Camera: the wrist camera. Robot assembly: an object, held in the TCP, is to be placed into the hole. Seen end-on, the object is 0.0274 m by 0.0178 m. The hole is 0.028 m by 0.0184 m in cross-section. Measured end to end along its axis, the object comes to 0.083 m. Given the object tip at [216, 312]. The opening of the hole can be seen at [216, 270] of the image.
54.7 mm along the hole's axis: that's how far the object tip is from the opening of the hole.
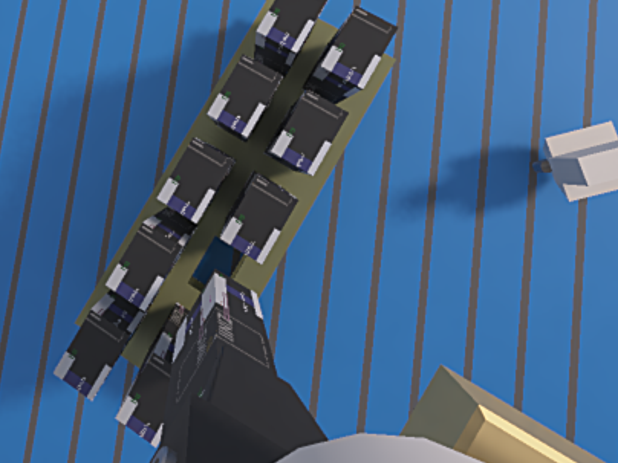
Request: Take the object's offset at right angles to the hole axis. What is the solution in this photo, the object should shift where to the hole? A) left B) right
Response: A
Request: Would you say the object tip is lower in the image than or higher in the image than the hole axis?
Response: Lower
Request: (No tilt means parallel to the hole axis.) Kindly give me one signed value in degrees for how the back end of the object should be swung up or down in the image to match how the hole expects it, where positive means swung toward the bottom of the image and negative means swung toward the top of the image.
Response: -5°
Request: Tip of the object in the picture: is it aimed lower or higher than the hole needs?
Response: higher
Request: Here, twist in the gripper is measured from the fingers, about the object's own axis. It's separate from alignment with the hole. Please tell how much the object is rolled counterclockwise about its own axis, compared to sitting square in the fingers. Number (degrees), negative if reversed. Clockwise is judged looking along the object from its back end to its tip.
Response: 0
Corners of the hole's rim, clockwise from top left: [215, 235], [247, 255], [218, 305], [186, 284]
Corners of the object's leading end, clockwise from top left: [214, 268], [256, 293], [218, 357], [177, 332]
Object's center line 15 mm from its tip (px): [217, 332]
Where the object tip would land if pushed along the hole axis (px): [223, 273]
